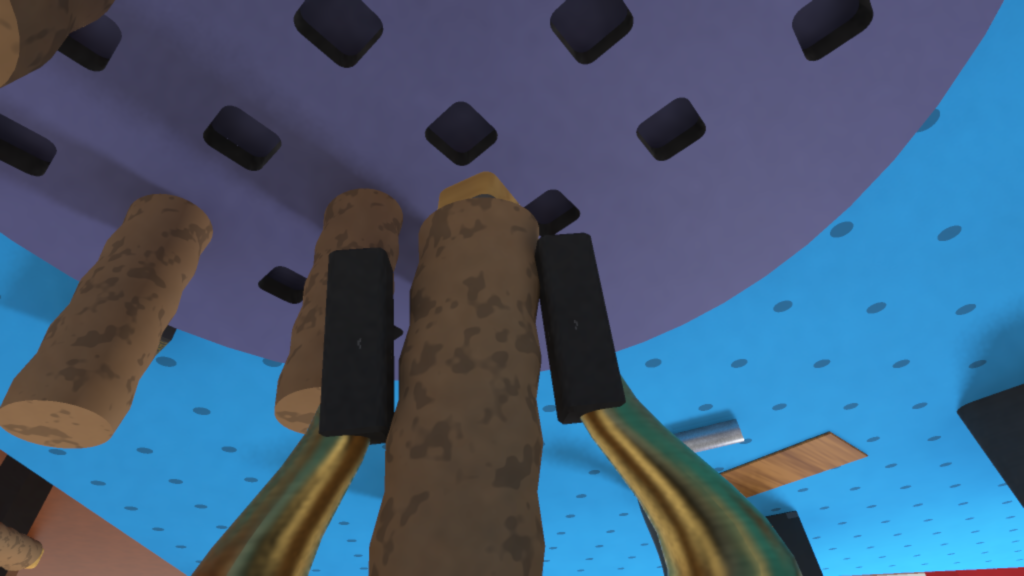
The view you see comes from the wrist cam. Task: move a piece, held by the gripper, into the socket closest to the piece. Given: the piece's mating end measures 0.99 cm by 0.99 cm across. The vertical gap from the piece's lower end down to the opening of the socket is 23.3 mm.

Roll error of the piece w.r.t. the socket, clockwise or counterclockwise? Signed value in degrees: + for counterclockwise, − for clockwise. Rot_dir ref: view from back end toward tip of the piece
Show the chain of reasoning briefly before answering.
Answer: Across its tip, its midline runs from (455, 211) to (507, 189)
Matched to the socket, that would run from (459, 214) to (503, 185)
So it's rolled about 10° clockwise
Answer: -10

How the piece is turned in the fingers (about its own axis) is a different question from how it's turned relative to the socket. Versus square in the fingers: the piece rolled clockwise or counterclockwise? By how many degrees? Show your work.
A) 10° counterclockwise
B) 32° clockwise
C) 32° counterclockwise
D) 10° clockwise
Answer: Across its tip, its midline runs from (455, 211) to (507, 189)
Square in the fingers, that would run from (449, 199) to (511, 201)
So it's rolled about 32° counterclockwise
Answer: C

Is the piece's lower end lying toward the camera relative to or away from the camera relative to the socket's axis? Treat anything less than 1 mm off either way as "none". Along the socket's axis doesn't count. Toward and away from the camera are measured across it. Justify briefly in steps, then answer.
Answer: Tip at (480, 200), socket at (461, 135)
Gap along the axis ≈ 23.3 mm
Pushed straight in, it lands at (478, 119)
Its miss has a component of 15.9 px toward the camera
Scale that way ≈ 4.86 px/mm
Offset = 15.9 / 4.86 = 3.3 mm
Answer: Toward

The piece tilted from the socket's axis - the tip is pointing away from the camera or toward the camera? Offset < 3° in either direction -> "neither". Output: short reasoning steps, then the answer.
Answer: If it were straight, the piece would be seen about 39° from end-on
It's seen about 46° from end-on
Its back end leans 46 - 39 = 7° away from the camera, so its tip points toward the camera
Answer: Toward

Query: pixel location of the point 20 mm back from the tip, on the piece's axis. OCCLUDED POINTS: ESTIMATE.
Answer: (473, 311)

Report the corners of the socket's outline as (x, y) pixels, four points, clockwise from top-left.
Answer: (419, 134), (461, 96), (502, 136), (461, 170)

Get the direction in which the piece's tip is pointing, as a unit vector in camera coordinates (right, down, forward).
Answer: [0.02, -0.82, 0.57]
